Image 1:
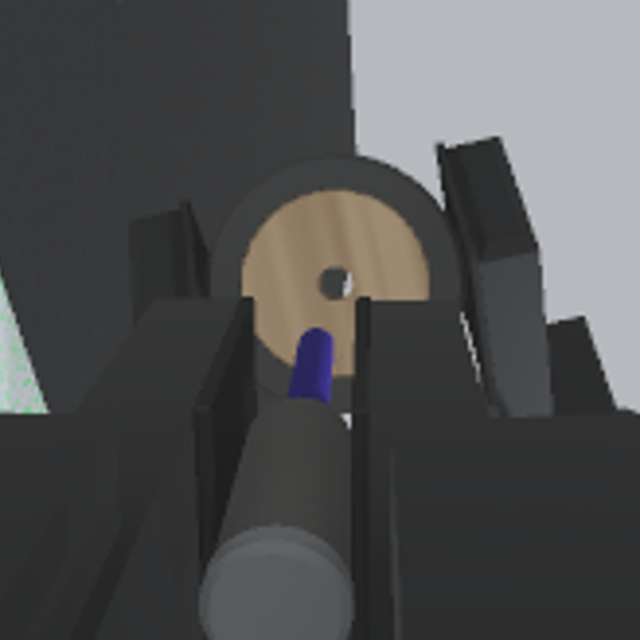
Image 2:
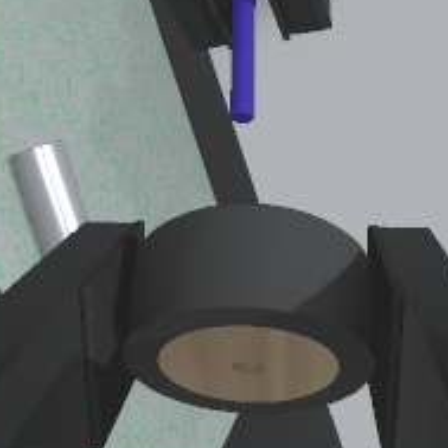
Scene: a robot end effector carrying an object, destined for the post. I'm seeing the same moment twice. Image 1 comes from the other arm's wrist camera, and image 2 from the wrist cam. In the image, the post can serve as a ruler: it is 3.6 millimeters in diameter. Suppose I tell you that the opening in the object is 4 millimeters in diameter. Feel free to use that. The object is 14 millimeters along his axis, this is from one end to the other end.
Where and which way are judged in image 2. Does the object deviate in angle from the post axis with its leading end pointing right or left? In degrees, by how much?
Right, 3°
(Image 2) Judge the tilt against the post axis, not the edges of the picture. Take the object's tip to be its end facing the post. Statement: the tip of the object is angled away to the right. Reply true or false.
true
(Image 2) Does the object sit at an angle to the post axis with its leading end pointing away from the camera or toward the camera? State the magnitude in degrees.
Away, 11°
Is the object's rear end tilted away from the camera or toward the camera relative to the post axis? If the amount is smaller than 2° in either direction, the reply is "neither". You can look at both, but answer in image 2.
Toward
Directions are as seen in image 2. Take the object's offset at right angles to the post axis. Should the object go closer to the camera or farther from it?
Closer
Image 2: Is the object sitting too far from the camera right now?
Yes
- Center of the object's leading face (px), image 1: [335, 283]
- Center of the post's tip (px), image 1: [316, 344]
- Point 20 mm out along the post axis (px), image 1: [323, 298]
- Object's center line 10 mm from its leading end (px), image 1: [337, 282]
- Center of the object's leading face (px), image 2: [253, 269]
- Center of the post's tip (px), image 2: [242, 118]
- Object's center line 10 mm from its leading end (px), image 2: [249, 337]
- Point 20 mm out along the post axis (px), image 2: [241, 247]
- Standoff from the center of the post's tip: 22.9 mm
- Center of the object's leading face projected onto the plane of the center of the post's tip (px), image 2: [252, 121]
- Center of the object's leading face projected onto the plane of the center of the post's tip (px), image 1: [328, 333]
